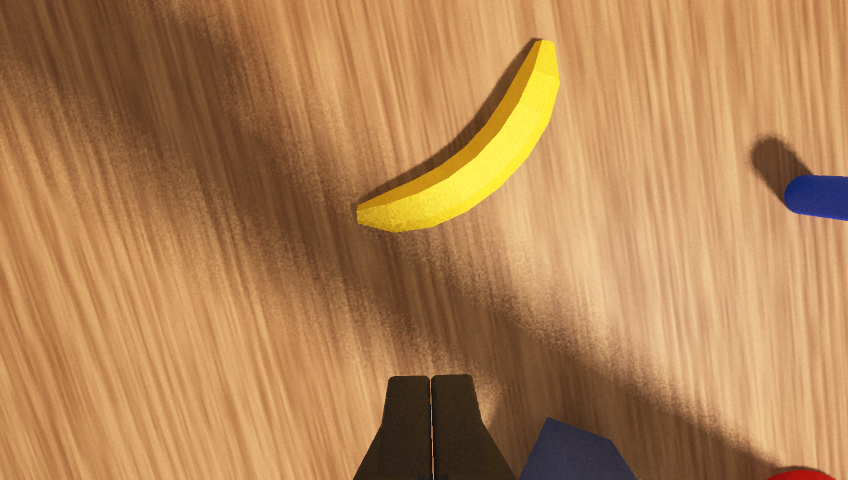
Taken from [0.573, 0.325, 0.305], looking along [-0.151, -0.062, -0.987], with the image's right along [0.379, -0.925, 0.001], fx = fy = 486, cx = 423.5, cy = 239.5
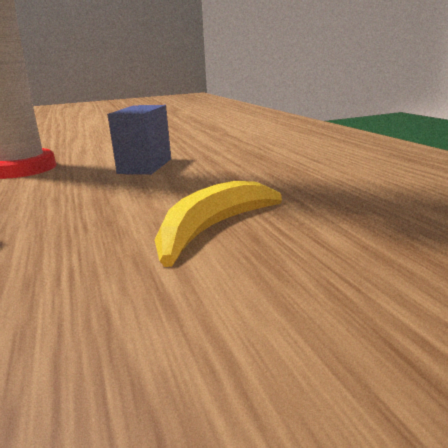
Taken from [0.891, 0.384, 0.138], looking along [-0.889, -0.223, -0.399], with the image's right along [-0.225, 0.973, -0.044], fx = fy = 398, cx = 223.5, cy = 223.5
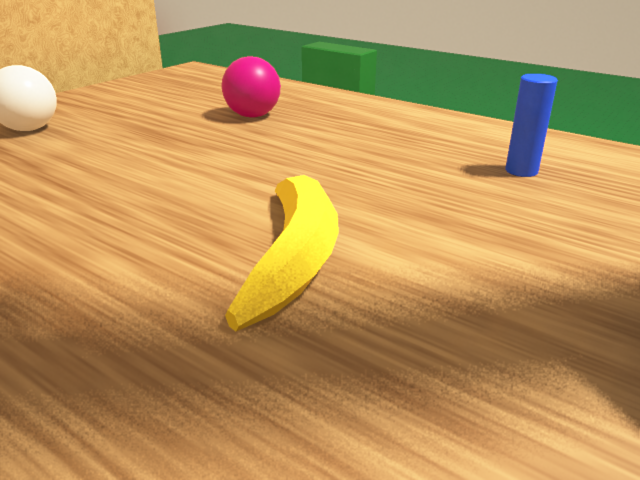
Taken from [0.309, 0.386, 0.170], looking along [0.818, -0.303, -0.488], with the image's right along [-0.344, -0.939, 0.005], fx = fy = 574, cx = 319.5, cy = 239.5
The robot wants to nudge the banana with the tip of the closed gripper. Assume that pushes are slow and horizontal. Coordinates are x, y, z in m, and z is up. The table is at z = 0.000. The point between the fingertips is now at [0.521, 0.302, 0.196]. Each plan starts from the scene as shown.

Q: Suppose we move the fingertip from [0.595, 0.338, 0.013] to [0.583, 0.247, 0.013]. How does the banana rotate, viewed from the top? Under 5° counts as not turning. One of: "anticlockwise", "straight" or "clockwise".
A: clockwise

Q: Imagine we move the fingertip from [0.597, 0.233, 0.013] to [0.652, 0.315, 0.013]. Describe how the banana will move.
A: It slides, and turns counterclockwise by about 35° (seen from above).

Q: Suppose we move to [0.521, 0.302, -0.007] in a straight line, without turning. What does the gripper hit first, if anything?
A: The table
